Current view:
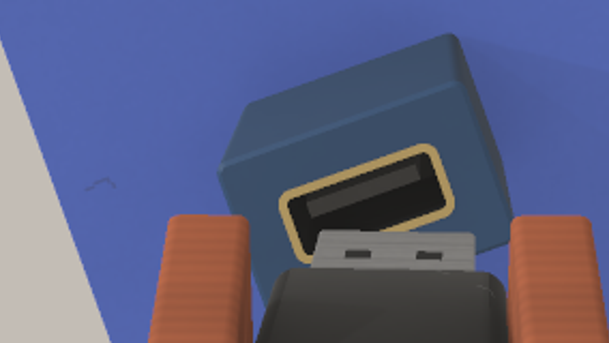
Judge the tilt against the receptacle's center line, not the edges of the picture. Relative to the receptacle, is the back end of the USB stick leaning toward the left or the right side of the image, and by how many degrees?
Toward the left side, 2 degrees

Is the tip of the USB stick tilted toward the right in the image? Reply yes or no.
yes

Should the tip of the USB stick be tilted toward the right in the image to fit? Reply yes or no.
no

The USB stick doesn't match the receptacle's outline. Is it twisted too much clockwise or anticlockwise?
clockwise

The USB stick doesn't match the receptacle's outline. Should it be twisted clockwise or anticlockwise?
anticlockwise

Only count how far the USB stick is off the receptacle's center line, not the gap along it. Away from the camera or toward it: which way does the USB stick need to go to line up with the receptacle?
toward

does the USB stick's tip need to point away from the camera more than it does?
yes

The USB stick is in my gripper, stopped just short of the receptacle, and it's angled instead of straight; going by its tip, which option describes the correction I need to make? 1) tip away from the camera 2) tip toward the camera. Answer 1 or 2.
1

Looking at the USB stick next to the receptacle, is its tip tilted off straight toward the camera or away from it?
Its tip is tilted off toward the camera.

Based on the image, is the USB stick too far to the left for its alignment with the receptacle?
No

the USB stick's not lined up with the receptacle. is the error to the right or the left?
to the right
